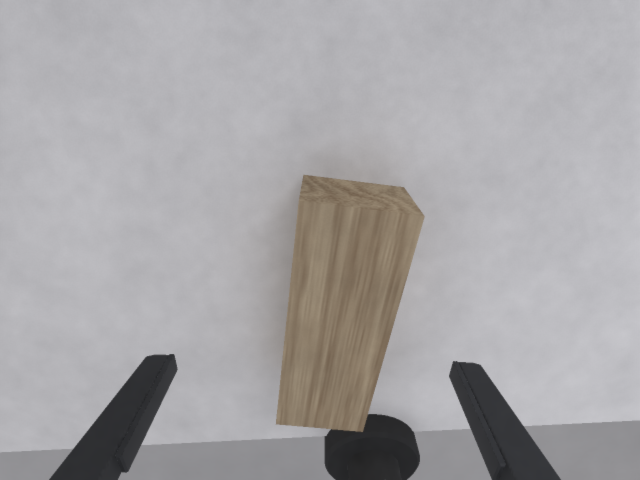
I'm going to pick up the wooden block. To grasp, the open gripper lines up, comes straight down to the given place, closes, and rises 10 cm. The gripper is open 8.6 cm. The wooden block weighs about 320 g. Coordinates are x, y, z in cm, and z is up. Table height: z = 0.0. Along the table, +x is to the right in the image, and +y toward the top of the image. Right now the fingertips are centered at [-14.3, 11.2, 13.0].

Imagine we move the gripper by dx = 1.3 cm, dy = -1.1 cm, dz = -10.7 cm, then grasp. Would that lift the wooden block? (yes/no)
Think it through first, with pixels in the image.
Open fingertips: [268, 239] and [407, 243]
Their height above the table: 2.2 cm
Way in: clear.
The fingers overlap it by 2.6 cm from their tips.
Width at the pads: 6.4 cm
Once gripped, the pads press on it head-on.
Weight: about 320 g
Center of mass: [335, 313], 5.5 cm horizontally from the middle of where it's gripped
The pads can hold that.
Answer: yes

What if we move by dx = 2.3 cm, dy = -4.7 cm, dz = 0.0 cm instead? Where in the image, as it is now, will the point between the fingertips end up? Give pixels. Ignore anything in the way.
[375, 456]

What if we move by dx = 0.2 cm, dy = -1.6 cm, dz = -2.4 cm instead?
[320, 346]
